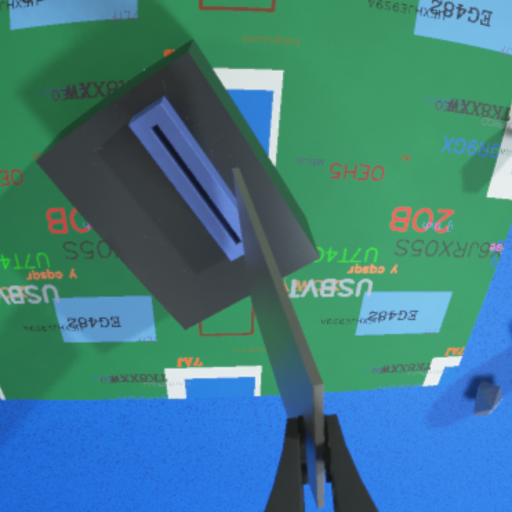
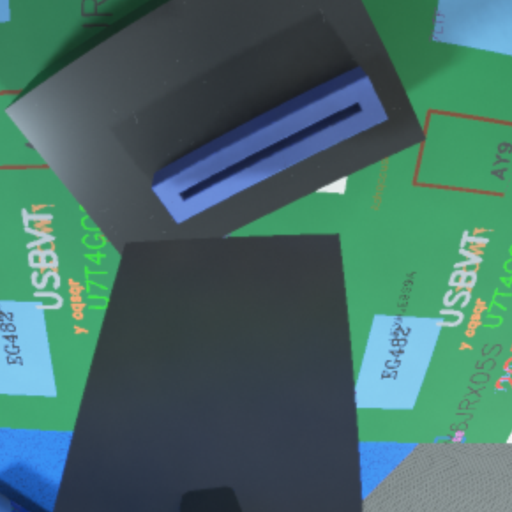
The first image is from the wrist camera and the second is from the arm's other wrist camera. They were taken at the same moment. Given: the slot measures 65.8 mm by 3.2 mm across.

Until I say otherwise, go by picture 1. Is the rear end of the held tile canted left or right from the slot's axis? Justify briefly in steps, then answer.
Leading end at [245, 240]
50 mm back along its center line: [274, 329]
If it were straight, that would be at [255, 322]
The difference has a component of 19.7 px right
At about 3.17 px/mm, that's 19.7 / 3.17 = 6.2 mm
Its rear end leans asin(6.2 / 50) = 7° that way, so its leading end points left
Final answer: Right
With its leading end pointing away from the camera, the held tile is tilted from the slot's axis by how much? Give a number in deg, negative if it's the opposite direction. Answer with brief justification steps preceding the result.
If it were straight, the held tile would be seen about 31° from end-on
It's seen about 36° from end-on
Its rear end leans 36 - 31 = 5° away from the camera, so its leading end points towards the camera
Final answer: -5
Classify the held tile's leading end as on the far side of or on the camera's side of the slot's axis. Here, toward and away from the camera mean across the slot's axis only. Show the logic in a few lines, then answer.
Picture 1: leading end at [245, 240], slot at [198, 188]
Picture 2: leading end at [230, 239], slot at [268, 151]
Let g be the gap along the axis, d the offset away from picture 1's camera, and s the offset to the right in picture 1
s ≈ 18.4 mm
In picture 1 it looks 19.6 mm out along the axis: 0.41 g + 0.91 d - 0.1 s = 19.6
In picture 2 it looks 23.9 mm out along the axis: 0.39 g - 0.2 d + 0.9 s = 23.9
Solving: g = 25.1 mm, d = 12.3 mm
Final answer: Far side
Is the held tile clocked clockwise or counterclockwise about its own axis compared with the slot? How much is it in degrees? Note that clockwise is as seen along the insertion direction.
Clockwise, 24°
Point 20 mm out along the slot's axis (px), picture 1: [196, 209]
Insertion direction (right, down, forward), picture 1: [-0.15, -0.63, 0.76]
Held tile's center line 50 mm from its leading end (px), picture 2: [218, 364]
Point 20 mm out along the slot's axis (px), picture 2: [273, 177]
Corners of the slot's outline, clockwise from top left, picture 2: [178, 193], [357, 102], [362, 110], [183, 201]
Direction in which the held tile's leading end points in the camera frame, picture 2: [0.10, -0.75, 0.65]
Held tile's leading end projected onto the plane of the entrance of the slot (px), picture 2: [229, 201]
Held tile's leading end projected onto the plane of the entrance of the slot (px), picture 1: [241, 211]
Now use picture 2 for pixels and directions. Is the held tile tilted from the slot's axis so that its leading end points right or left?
Right
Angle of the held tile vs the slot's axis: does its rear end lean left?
Yes
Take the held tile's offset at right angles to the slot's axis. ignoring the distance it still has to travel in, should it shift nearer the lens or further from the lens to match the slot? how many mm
nearer the lens, 16.8 mm
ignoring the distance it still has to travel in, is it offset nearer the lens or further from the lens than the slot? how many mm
further from the lens, 16.8 mm
